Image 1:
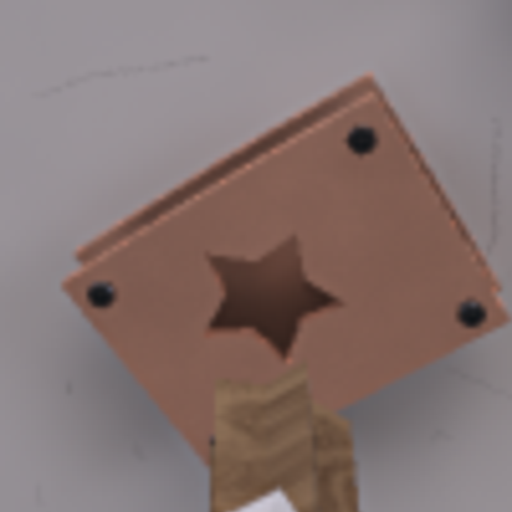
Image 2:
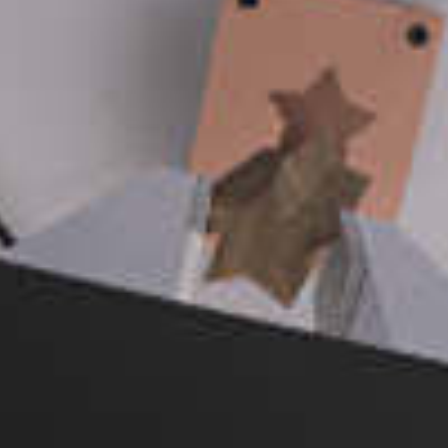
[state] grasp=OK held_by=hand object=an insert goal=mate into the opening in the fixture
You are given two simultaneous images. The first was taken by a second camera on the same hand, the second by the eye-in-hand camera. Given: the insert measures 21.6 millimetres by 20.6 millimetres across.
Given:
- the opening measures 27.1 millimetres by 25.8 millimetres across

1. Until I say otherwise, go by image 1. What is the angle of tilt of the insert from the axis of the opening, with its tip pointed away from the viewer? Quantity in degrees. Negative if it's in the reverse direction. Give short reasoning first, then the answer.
Tip at (274, 411)
10 mm back along its center line: (275, 455)
If it were straight, that would be at (272, 447)
The difference has a component of 8.0 px away from the viewer
At about 5.85 px/mm, that's 8.0 / 5.85 = 1.4 mm
Its tail end leans asin(1.4 / 10) = 8° that way, so its tip points toward the viewer
Answer: -8
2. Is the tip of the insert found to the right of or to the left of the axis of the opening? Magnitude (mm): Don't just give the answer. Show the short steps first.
Tip at (274, 411), opening at (267, 299)
Gap along the axis ≈ 43.0 mm
Pushed straight in, it lands at (282, 288)
Its miss has a component of 13.8 px to the right
Scale that way ≈ 5.57 px/mm
Offset = 13.8 / 5.57 = 2.5 mm
Answer: 2.5 mm right
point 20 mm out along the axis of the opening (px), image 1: (263, 351)
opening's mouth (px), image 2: (318, 121)
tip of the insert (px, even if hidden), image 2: (314, 179)
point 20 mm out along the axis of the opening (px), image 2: (317, 138)
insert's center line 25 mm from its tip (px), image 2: (291, 204)
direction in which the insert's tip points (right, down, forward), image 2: [0.19, -0.25, 0.95]
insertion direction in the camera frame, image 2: [0.06, -0.31, 0.95]
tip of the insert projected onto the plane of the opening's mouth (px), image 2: (317, 136)
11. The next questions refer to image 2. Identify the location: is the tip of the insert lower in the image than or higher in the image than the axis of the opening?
lower
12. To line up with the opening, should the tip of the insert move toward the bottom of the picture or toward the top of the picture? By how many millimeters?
3.4 mm up
